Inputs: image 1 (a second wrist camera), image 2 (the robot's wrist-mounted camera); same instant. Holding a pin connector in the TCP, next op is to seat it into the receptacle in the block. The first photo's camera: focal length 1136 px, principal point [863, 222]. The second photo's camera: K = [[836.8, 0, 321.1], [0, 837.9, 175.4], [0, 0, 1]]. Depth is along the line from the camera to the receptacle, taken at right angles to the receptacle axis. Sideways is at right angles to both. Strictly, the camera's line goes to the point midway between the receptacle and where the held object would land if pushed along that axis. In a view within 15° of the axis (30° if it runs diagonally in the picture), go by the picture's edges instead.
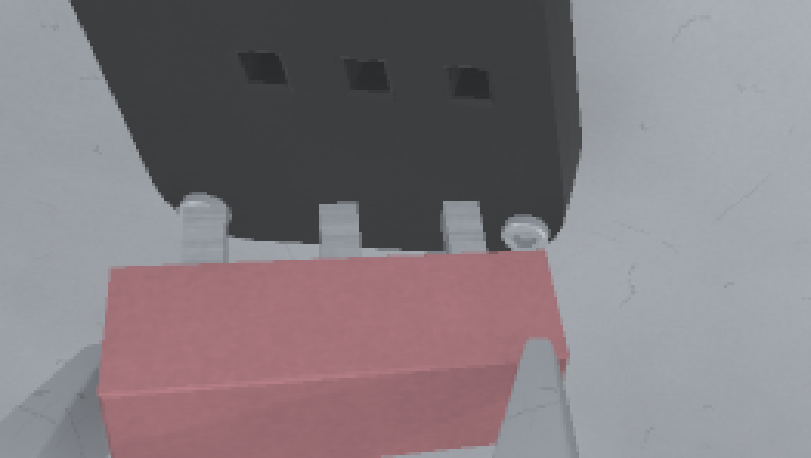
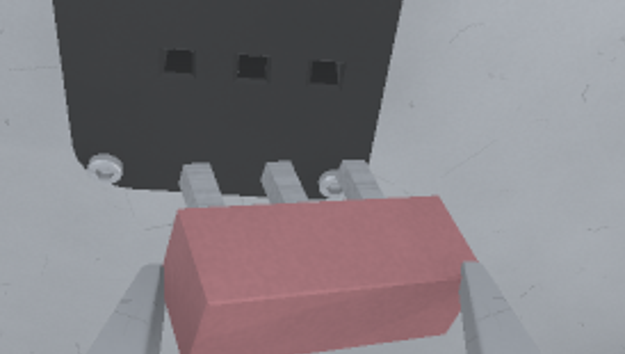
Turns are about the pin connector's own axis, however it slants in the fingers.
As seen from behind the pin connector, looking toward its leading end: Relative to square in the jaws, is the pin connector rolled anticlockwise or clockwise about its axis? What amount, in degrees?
18° clockwise
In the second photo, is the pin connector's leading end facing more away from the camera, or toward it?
Away
